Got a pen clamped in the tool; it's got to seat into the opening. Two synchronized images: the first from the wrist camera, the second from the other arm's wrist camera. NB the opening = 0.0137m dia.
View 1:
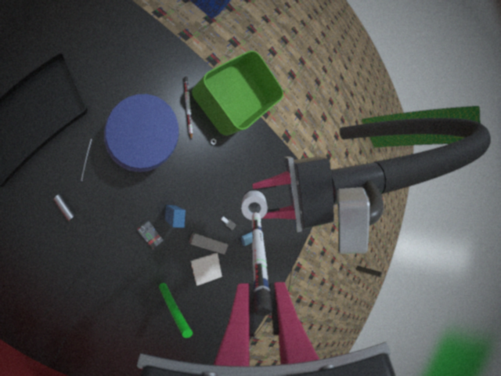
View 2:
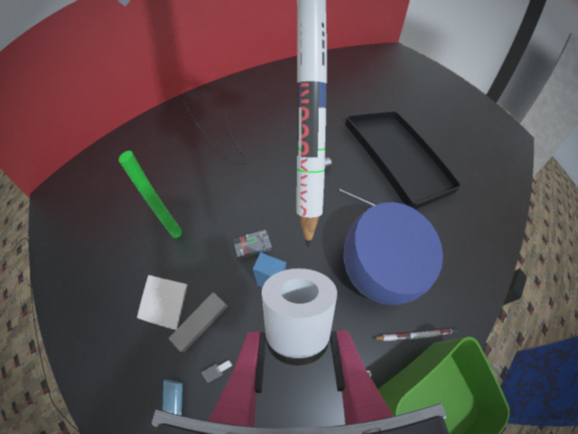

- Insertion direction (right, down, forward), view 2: [0.00, 0.92, 0.40]
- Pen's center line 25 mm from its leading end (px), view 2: [310, 165]
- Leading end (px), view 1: [255, 212]
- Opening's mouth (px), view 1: [254, 208]
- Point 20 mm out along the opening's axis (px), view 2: [301, 241]
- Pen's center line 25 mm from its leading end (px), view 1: [256, 222]
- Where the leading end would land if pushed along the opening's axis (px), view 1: [255, 206]
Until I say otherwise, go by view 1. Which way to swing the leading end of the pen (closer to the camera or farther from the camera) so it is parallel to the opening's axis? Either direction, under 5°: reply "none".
none
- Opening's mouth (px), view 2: [299, 290]
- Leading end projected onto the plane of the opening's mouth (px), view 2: [305, 292]
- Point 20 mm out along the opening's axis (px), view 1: [254, 215]
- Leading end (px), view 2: [308, 246]
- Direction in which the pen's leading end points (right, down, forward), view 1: [0.00, -0.22, 0.98]
